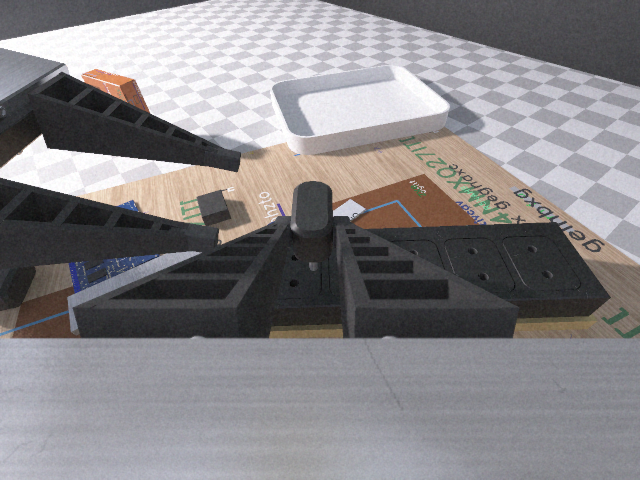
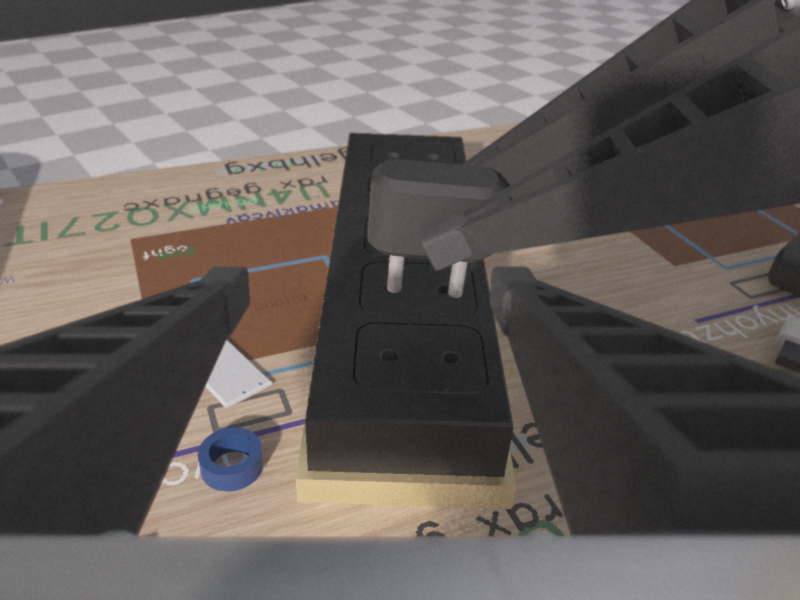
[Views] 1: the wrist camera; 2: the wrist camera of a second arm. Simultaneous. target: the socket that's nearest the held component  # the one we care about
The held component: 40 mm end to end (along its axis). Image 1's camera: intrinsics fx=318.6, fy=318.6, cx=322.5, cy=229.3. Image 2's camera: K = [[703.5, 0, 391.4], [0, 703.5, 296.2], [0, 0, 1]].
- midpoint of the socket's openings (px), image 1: (294, 269)
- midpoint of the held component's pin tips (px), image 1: (313, 254)
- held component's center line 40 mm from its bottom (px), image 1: (312, 204)
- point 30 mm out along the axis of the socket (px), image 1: (289, 236)
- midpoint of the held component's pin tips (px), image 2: (424, 292)
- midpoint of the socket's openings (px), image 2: (420, 355)
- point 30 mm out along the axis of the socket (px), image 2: (426, 275)
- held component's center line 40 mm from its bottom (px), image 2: (439, 172)
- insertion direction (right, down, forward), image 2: [-0.04, 0.81, 0.58]
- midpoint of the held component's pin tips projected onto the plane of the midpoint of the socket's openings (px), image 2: (421, 330)
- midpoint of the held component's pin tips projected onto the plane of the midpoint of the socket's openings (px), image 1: (315, 269)
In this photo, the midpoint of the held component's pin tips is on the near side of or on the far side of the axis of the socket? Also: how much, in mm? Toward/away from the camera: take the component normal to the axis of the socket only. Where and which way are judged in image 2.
far side, 12.5 mm
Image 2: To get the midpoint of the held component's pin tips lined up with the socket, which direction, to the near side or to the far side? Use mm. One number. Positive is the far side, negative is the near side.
-12.5
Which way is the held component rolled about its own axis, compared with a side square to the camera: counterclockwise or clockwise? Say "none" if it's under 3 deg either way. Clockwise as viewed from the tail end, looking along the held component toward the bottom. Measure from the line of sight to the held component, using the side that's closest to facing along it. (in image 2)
counterclockwise
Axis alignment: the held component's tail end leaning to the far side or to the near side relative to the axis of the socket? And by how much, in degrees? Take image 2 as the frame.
far side, 2.2 deg
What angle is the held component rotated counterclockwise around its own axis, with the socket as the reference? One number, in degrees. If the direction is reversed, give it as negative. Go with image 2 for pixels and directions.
-1.0
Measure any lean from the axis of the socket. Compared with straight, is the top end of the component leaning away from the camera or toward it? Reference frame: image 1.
Toward
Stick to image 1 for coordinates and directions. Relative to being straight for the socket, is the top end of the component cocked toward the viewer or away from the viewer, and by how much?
Toward the viewer, 2.9°
